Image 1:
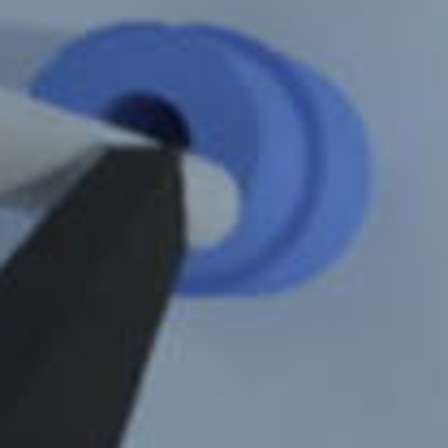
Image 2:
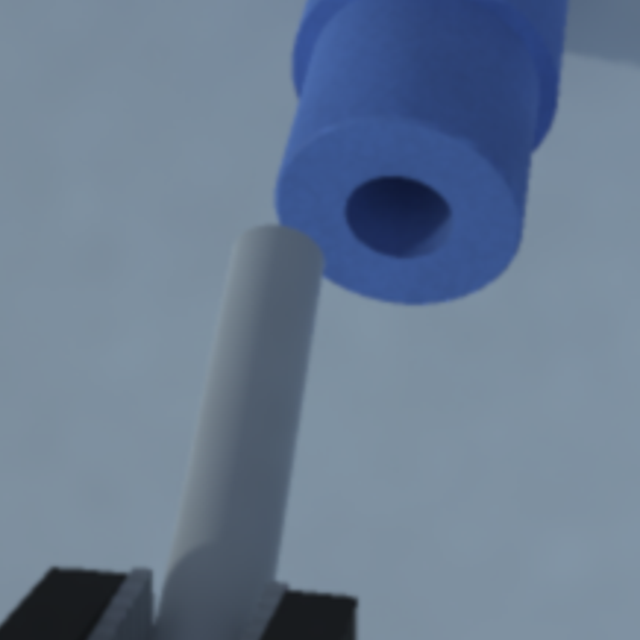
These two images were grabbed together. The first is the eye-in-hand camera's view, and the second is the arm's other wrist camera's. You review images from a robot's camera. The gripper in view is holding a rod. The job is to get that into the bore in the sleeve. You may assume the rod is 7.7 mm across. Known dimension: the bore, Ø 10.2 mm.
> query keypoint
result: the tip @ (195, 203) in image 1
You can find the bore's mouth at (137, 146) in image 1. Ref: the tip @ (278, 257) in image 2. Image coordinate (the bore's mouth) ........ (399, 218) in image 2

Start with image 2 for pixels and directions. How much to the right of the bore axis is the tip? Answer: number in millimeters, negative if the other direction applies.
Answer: -9.5
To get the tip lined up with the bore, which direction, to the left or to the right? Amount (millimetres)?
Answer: right, 9.5 mm
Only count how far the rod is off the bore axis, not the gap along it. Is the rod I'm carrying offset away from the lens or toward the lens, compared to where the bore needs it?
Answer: It's offset toward the lens.
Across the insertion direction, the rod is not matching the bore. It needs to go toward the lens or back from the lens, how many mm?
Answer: Back from the lens, 3.8 mm.
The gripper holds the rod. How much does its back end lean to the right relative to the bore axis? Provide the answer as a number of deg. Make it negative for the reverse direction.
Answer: 3
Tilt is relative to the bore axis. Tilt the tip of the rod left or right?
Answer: Right
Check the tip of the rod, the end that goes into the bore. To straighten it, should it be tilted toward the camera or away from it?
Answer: Away from it
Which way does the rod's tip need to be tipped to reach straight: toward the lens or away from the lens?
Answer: Away from the lens, by 2°.
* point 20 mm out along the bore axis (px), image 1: (76, 132)
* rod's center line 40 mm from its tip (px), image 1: (36, 159)
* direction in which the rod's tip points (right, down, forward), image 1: [0.11, 0.15, 0.98]
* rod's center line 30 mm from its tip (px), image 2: (227, 542)
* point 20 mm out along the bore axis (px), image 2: (369, 369)
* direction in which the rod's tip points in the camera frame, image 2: [-0.05, -0.75, 0.66]
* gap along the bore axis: 13.1 mm
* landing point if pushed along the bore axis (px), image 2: (304, 162)
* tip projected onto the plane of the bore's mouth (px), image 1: (228, 209)
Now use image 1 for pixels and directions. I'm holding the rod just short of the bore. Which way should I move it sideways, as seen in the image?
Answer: Left.
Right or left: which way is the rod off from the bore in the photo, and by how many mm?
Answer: Right, 8.5 mm
